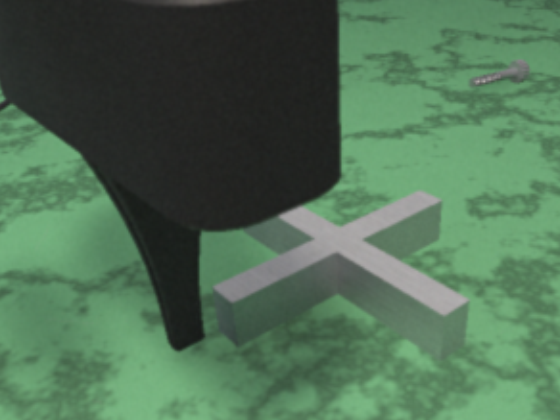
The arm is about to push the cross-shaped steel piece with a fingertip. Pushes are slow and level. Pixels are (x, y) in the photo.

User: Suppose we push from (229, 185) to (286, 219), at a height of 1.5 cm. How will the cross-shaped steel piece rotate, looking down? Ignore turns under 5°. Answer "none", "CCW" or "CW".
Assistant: none
